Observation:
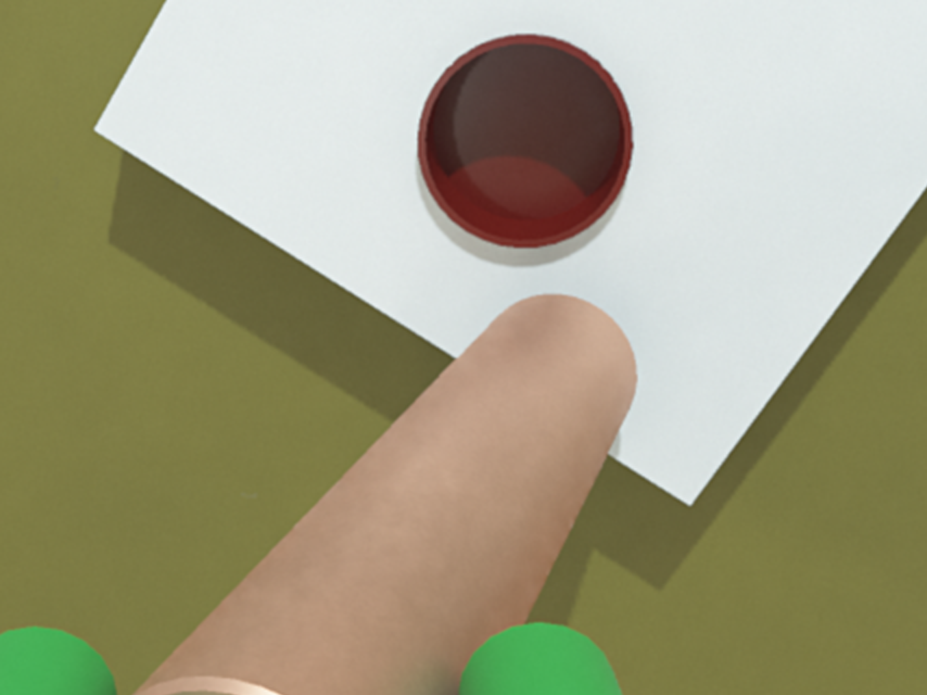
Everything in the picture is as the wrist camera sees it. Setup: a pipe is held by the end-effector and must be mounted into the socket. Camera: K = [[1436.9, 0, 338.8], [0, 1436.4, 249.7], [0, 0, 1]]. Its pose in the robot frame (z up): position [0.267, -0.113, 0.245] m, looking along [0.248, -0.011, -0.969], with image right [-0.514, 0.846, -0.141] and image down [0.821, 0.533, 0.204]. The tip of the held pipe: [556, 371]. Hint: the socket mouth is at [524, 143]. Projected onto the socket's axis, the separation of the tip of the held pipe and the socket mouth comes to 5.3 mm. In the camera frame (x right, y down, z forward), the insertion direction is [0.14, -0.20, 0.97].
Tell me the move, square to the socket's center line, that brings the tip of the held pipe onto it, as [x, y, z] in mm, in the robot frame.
[-26.6, -23.1, 0.0]
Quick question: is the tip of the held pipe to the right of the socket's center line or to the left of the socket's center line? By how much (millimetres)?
5.9 mm right
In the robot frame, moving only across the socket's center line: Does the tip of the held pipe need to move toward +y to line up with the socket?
No
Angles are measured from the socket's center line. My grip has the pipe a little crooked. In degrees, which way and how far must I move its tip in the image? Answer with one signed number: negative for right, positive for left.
11°
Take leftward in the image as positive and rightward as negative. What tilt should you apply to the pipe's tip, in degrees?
11°
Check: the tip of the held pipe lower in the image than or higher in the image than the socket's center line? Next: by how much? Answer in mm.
34.8 mm lower
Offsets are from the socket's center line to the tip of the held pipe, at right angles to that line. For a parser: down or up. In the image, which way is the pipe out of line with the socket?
down
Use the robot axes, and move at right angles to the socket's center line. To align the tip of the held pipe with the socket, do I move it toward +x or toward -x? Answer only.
-x
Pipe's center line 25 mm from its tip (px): [520, 421]
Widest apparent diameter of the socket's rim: 200 px
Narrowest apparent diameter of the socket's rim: 195 px
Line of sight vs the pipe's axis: 20 deg
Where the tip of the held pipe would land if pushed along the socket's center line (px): [556, 362]
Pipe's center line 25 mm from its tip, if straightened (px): [557, 423]
